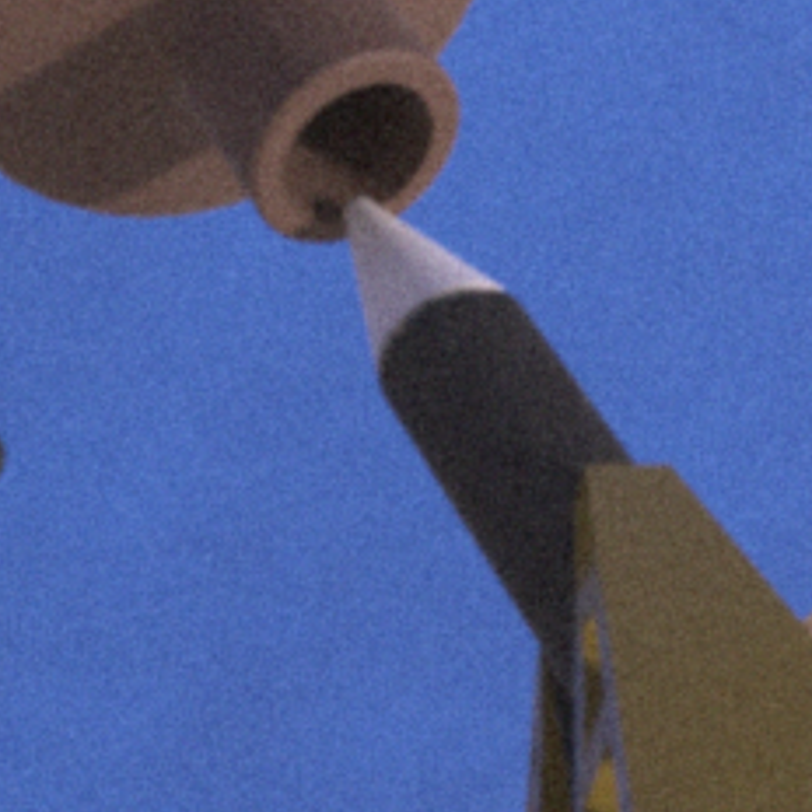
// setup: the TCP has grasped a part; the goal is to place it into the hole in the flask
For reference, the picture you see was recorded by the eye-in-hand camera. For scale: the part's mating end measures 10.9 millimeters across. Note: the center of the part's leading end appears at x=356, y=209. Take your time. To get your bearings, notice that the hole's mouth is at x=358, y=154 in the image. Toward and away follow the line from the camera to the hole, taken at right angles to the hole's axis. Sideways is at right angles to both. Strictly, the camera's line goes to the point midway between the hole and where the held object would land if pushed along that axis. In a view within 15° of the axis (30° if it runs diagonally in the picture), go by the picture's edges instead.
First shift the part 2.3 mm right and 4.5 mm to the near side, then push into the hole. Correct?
Yes. It's already straight, so go ahead.
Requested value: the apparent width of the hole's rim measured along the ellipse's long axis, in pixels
170
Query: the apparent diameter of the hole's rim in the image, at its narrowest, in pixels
116
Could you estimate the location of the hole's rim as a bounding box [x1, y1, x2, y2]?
[282, 82, 433, 222]
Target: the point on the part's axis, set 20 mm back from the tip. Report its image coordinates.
x=476, y=387
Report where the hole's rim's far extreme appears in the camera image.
x=389, y=201
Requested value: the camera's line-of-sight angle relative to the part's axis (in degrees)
47.4
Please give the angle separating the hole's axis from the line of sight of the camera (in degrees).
46.1
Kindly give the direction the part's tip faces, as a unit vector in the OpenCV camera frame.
[-0.36, -0.75, 0.56]
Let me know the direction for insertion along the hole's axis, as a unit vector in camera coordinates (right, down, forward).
[-0.35, -0.75, 0.56]
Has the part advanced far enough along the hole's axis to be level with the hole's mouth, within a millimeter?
Yes
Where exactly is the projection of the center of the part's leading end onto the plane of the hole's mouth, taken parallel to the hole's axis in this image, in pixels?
x=356, y=208
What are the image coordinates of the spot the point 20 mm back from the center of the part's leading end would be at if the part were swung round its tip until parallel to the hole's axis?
x=475, y=387
